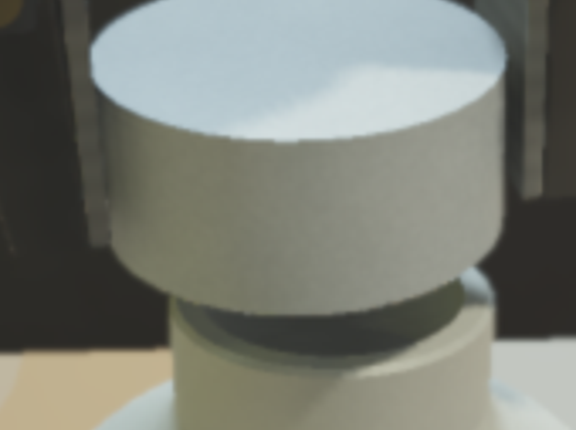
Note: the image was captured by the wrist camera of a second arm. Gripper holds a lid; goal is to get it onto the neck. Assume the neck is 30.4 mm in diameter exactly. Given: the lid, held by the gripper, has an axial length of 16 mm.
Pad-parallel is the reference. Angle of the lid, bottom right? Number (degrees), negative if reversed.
0
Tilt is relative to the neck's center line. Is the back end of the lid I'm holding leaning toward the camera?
Yes.
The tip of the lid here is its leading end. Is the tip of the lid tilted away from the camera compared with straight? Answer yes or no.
yes
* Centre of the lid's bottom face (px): [308, 215]
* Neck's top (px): [334, 291]
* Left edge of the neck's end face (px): [176, 292]
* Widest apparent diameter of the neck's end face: 310 px
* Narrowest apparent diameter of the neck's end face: 142 px
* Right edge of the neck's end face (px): [487, 291]
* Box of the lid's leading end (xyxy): [109, 132, 501, 317]
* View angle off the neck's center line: 62°
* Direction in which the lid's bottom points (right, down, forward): [-0.05, 0.86, 0.50]
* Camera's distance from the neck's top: 16.2 cm
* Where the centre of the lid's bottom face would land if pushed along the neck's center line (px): [309, 293]
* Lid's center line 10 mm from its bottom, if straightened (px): [307, 114]
